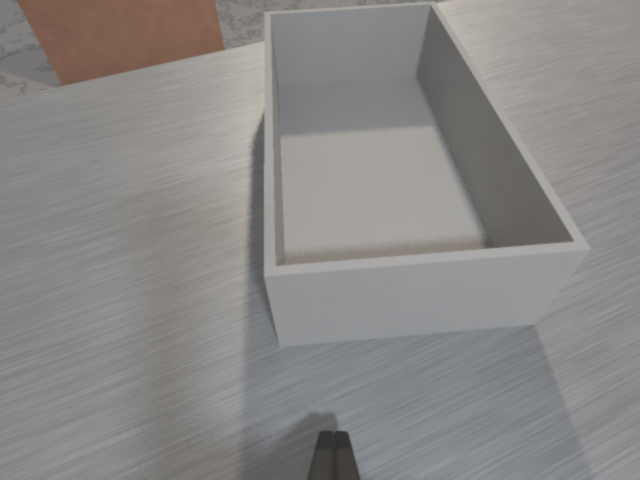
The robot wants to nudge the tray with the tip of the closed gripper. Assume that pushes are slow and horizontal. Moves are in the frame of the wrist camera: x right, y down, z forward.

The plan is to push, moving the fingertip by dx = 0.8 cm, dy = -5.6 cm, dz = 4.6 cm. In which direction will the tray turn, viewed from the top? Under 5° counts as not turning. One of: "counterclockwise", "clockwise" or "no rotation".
no rotation

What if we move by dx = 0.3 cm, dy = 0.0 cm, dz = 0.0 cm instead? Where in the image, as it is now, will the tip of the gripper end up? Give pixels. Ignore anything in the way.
[343, 434]

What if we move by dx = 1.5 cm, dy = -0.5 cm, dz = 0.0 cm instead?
[376, 420]

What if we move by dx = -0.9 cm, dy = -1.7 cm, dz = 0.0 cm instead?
[307, 387]

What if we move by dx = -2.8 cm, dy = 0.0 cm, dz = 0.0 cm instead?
[253, 435]
